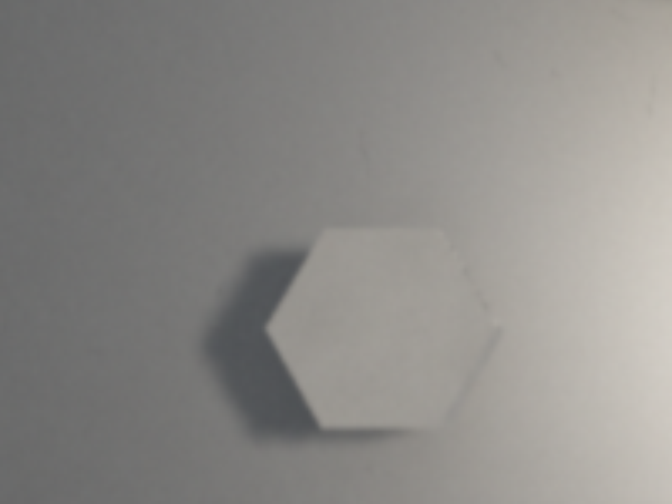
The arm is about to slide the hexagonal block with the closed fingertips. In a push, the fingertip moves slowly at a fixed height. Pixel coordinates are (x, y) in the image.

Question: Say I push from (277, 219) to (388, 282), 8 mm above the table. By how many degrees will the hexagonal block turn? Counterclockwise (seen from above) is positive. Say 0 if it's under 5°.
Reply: -37
